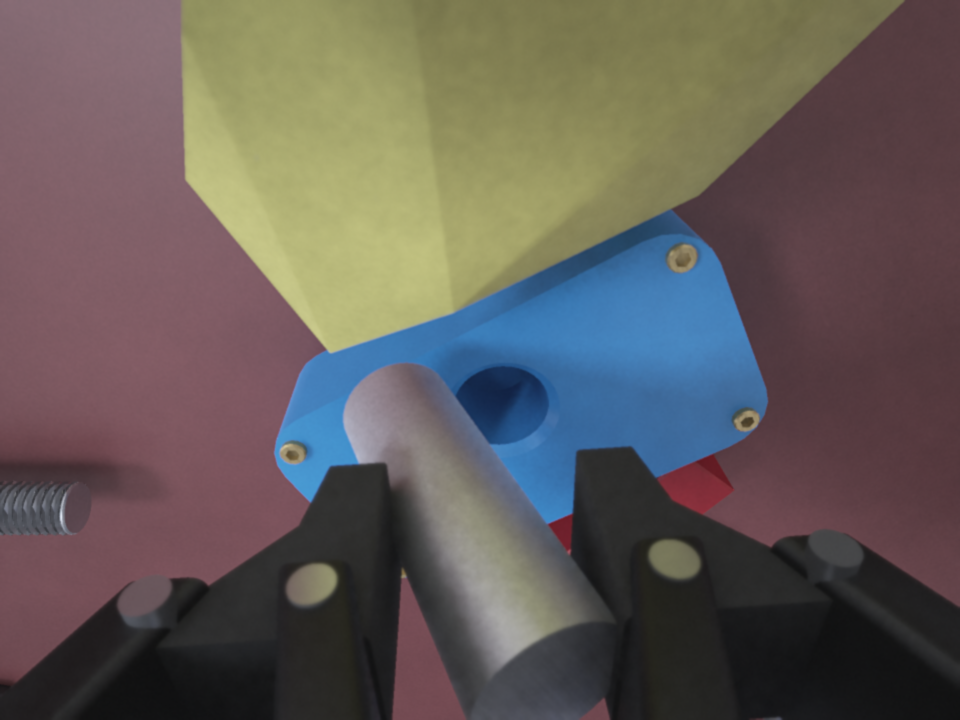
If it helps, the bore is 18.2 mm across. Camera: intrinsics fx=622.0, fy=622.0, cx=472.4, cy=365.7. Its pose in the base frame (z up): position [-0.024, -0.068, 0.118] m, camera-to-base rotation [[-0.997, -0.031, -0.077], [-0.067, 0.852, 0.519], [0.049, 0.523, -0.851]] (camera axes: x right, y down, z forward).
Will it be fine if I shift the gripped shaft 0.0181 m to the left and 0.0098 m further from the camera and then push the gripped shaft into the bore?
No. That move goes the wrong way. Tilt the gripped shaft's tail end 20 degrees to the left, pivoting on its tip. Move the gripped shaft 0.0181 m to the right and 0.0098 m further from the camera. Then push it straight in.
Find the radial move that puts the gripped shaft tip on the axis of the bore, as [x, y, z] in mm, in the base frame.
[-18.8, 8.3, 0.0]
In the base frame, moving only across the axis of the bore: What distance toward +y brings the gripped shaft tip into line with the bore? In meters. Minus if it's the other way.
0.0083
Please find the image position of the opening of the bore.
(502,412)
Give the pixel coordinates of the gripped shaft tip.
(397,410)
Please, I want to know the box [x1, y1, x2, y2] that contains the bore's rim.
[453, 371, 550, 450]
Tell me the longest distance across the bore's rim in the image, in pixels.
97
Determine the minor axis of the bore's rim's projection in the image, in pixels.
78
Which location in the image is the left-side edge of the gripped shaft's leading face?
(343,424)
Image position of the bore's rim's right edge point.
(550,410)
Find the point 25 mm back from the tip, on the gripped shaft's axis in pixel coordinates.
(454,512)
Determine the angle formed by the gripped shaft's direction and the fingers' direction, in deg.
20
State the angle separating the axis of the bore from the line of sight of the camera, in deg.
36
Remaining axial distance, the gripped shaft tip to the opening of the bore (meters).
0.0118 m
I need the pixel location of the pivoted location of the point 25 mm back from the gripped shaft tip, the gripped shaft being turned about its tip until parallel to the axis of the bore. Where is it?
(387,525)
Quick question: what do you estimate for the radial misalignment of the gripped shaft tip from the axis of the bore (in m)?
0.0206
